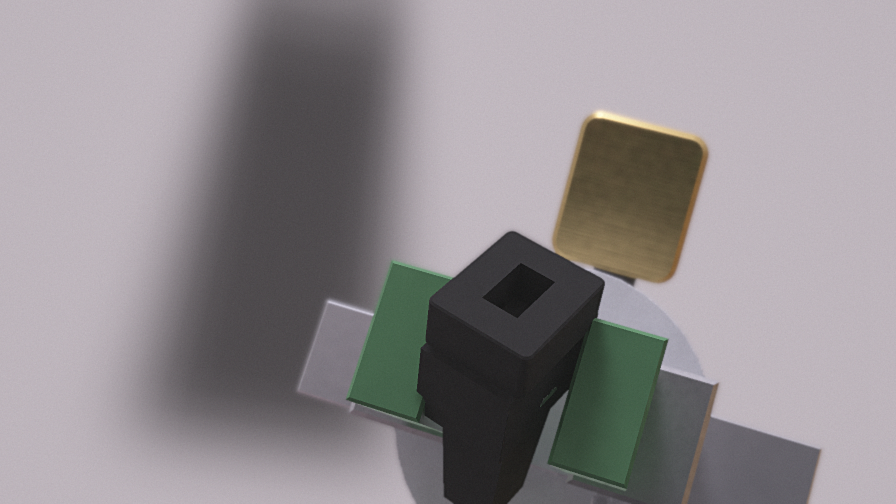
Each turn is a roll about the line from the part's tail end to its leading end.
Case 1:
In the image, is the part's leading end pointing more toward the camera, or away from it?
Toward

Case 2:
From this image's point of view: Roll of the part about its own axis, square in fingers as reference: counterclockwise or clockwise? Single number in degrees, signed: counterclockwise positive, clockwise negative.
-18

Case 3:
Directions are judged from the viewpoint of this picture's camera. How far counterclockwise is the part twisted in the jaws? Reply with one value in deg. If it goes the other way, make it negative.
-18
